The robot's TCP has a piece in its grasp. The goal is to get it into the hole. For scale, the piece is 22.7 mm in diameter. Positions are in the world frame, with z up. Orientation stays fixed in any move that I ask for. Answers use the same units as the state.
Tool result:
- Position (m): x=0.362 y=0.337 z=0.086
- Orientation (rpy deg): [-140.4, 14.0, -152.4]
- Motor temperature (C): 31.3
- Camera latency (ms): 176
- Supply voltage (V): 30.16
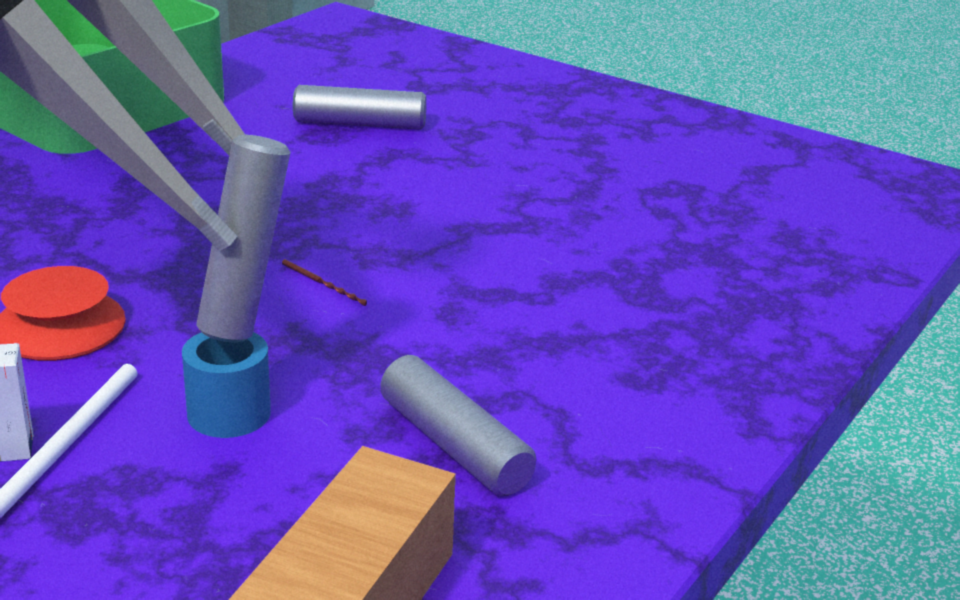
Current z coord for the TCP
0.086
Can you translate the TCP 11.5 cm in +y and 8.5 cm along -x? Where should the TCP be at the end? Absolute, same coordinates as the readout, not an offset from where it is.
x=0.277 y=0.452 z=0.086
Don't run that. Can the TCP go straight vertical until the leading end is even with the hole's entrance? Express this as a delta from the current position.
x=0.000 y=0.000 z=-0.008
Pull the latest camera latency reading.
176 ms
